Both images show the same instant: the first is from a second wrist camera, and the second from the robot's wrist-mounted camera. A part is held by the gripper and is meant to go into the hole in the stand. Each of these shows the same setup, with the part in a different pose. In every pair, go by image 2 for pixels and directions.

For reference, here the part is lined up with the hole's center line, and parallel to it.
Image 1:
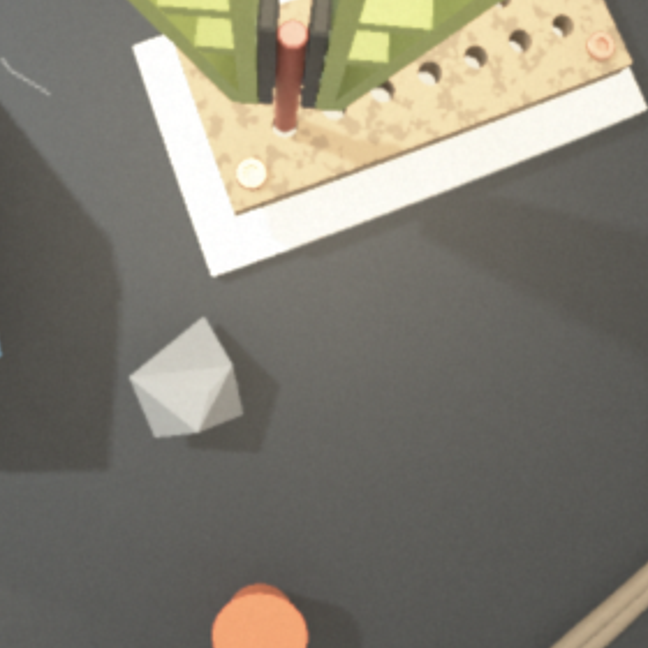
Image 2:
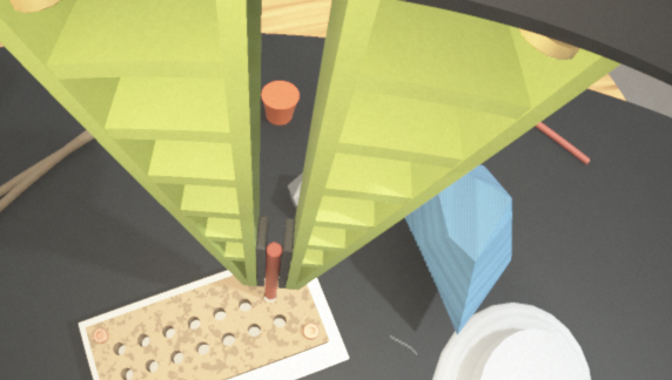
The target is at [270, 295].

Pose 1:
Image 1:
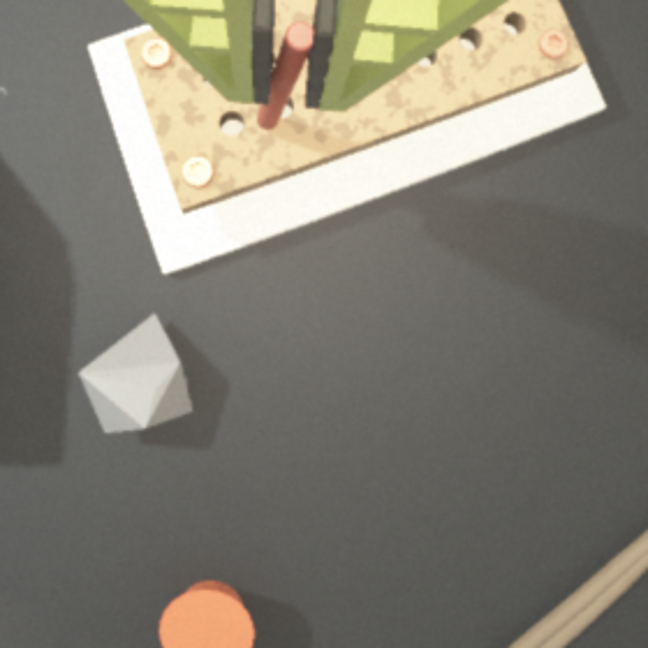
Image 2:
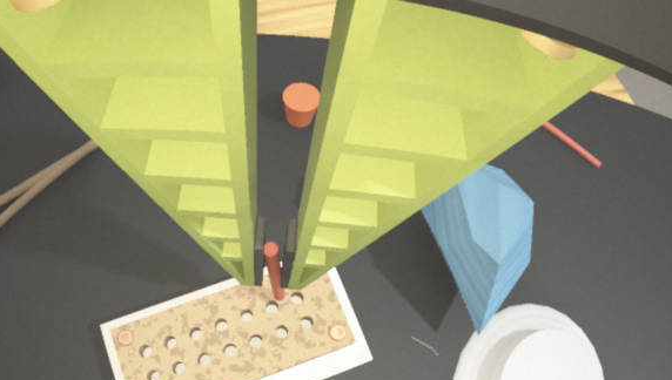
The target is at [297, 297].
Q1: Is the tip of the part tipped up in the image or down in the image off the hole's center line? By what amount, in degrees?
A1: down, 1°
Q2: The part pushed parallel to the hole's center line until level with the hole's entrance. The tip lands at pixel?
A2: [279, 297]
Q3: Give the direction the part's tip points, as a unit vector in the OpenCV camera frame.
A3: [0.06, 0.28, 0.96]

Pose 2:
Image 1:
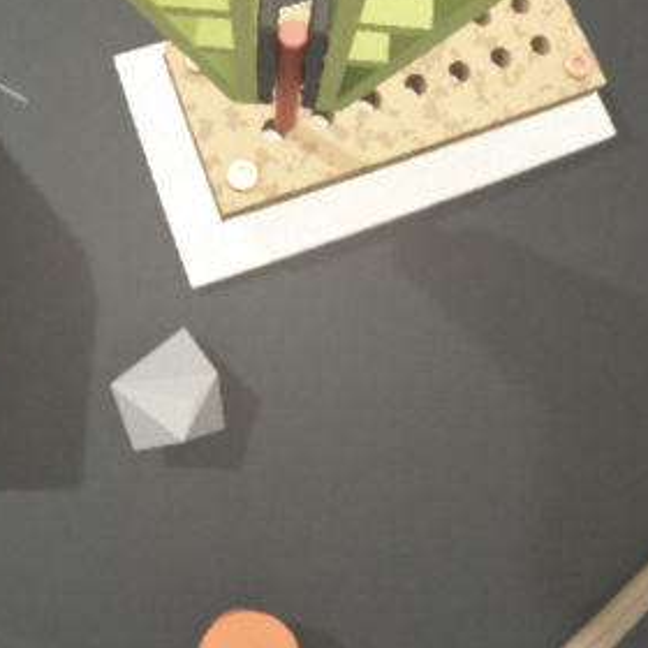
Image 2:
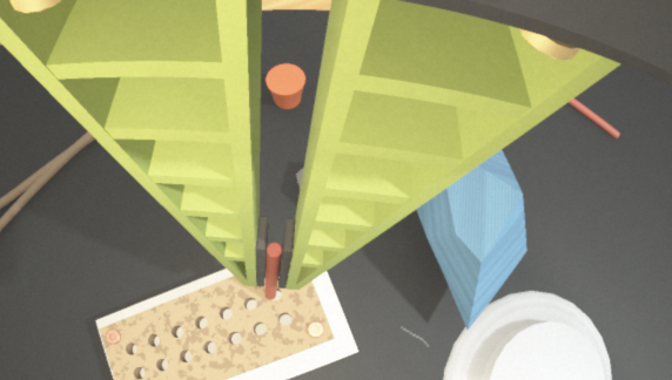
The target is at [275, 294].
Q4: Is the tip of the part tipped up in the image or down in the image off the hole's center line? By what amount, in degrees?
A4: down, 6°
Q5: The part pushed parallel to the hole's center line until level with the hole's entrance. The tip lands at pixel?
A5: [271, 295]
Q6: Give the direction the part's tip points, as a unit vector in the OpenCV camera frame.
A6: [-0.03, 0.27, 0.96]

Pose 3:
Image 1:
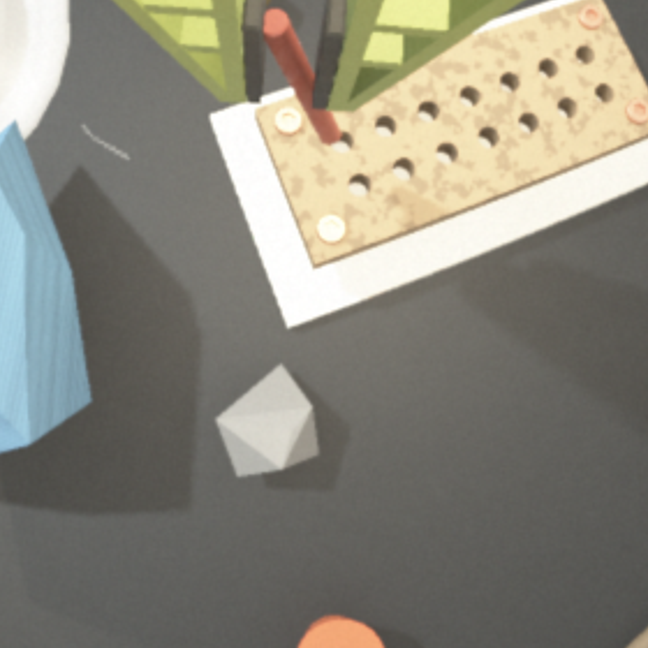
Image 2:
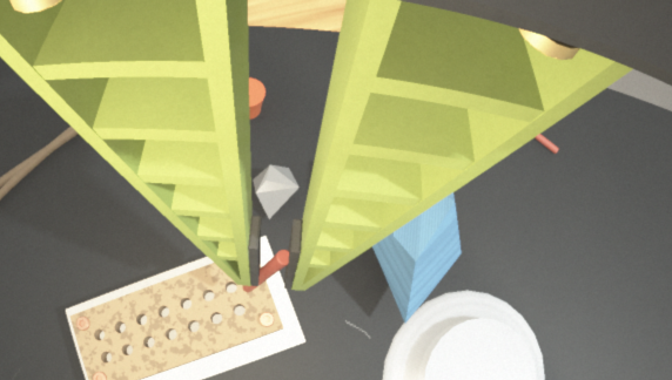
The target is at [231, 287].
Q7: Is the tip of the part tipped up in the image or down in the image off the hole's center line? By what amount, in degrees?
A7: 0°
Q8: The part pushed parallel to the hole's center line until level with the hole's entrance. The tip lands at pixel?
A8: [249, 295]
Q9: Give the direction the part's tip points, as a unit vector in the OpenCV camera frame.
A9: [-0.26, 0.17, 0.95]
